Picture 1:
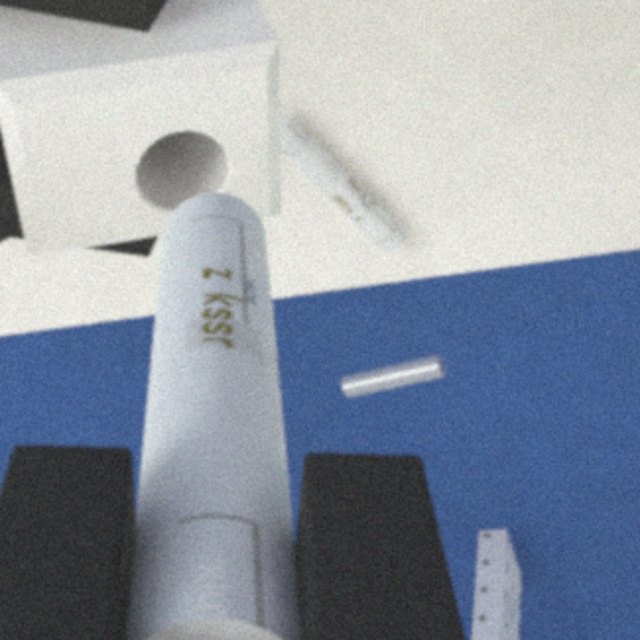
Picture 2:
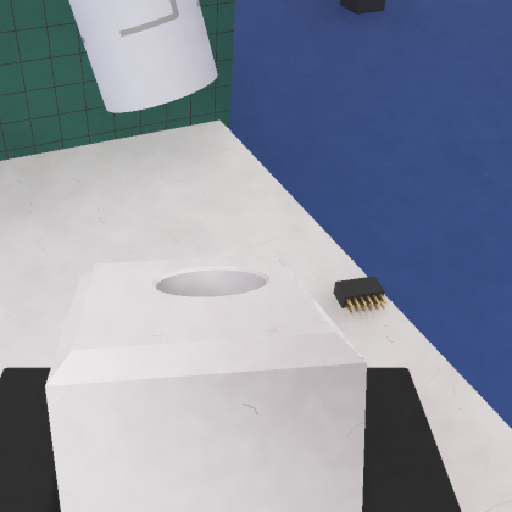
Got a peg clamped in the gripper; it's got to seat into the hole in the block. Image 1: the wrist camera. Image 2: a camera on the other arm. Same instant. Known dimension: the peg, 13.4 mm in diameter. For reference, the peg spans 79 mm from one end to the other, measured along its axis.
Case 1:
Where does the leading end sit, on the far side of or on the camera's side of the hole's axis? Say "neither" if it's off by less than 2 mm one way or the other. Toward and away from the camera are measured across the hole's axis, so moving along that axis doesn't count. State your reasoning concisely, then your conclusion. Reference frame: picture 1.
Picture 1: leading end at [214, 240], hole at [183, 173]
Picture 2: leading end at [161, 90], hole at [210, 280]
Let g be the gap along the axis, d the offset away from picture 1's camera, and s the offset to the right in picture 1
s ≈ 1.1 mm
In picture 1 it looks 9.5 mm out along the axis: 0.58 g + 0.81 d = 9.5
In picture 2 it looks 21.9 mm out along the axis: 0.97 g + 0.07 d + 0.25 s = 21.9
Solving: g = 22.6 mm, d = -4.5 mm
Answer: Camera's side

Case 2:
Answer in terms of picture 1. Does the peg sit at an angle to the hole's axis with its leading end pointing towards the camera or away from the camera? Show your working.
Leading end at [214, 240]
50 mm back along its center line: [214, 460]
If it were straight, that would be at [317, 539]
The difference has a component of 87.4 px towards the camera
At about 6.35 px/mm, that's 87.4 / 6.35 = 13.8 mm
Its rear end leans asin(13.8 / 50) = 16° that way, so its leading end points away from the camera
Answer: Away

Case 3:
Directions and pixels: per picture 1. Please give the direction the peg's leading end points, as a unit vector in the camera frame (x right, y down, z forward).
[-0.03, -0.51, 0.86]

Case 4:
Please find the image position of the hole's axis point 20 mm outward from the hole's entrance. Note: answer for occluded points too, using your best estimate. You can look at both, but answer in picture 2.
[203, 113]

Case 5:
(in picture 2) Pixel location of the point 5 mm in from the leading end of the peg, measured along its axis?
[148, 46]

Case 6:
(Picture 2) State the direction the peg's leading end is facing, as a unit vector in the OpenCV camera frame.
[0.27, 0.82, 0.50]

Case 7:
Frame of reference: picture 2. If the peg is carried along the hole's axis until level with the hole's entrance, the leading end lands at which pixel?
[173, 282]

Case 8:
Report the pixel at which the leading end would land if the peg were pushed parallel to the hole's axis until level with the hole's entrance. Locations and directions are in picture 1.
[182, 145]

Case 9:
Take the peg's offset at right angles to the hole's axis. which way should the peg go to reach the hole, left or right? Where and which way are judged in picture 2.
right

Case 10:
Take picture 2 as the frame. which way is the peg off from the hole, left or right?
left

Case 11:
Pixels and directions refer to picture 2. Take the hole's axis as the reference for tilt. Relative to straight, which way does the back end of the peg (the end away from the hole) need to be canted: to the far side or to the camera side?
Far side
